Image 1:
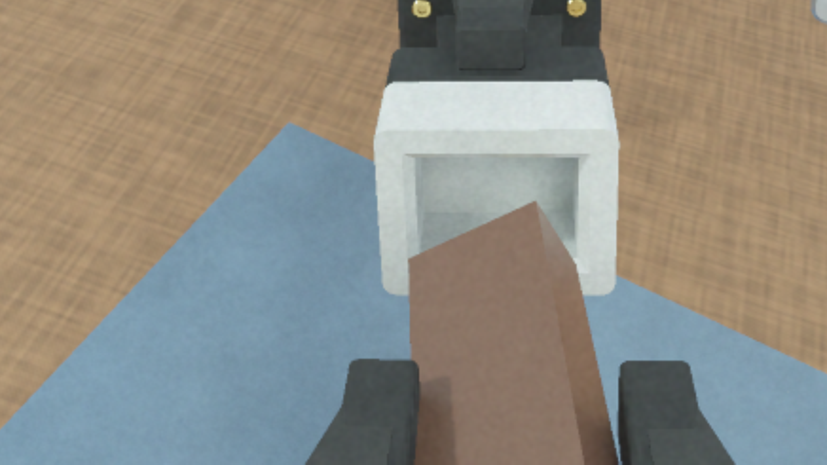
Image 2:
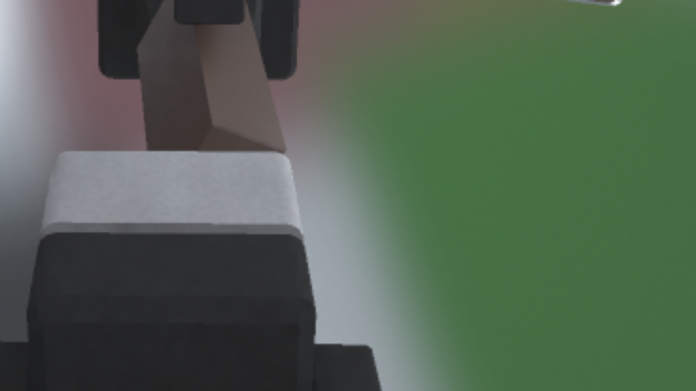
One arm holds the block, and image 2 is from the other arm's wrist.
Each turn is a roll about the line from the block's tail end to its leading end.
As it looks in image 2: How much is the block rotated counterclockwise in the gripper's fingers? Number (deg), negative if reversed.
-26.1
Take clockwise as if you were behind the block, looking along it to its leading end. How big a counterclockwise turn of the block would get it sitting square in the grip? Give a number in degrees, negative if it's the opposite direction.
-26.1
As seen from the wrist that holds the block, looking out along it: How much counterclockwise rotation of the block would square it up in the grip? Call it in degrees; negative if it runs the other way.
-26.1
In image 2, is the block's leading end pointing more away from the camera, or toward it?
Toward
